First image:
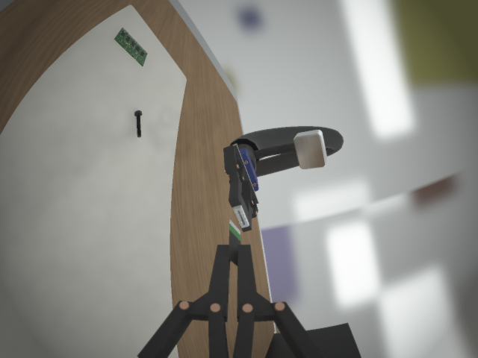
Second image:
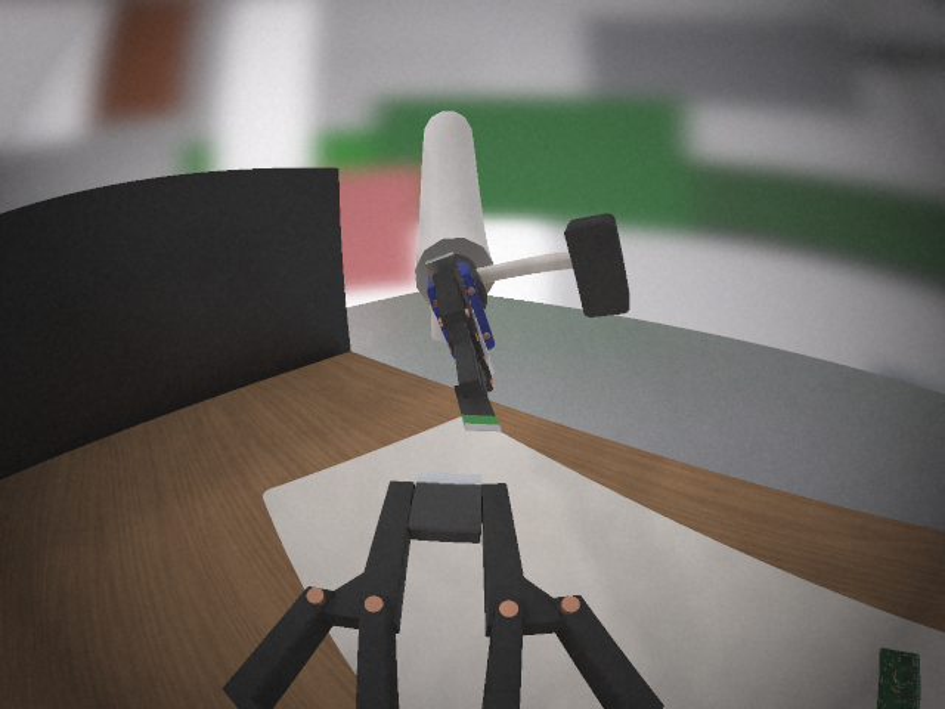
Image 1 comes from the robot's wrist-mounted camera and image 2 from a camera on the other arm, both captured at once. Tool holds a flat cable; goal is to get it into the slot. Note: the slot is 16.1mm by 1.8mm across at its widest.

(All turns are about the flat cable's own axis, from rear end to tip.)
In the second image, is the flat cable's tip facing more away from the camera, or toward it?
Toward
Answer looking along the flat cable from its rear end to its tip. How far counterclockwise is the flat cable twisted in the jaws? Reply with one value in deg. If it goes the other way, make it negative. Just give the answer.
29
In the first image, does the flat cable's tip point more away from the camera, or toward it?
Away
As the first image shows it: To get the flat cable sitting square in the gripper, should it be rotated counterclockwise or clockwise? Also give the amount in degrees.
Clockwise, 29°
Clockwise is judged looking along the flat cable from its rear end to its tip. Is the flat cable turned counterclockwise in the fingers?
Yes
